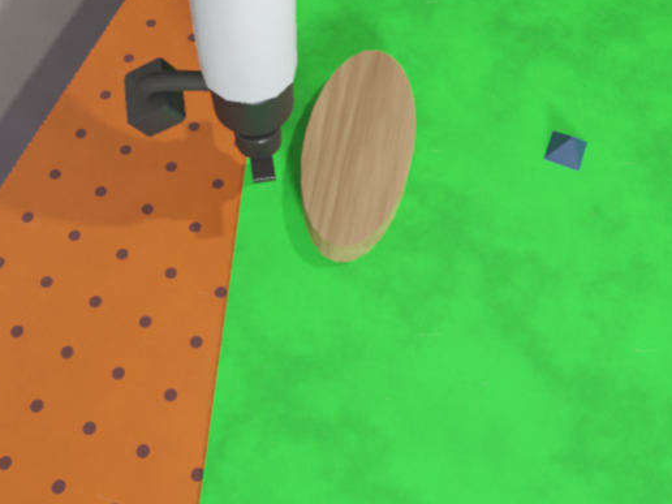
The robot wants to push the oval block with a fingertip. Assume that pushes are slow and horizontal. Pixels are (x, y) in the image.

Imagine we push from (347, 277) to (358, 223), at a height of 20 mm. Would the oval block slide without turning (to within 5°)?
Yes
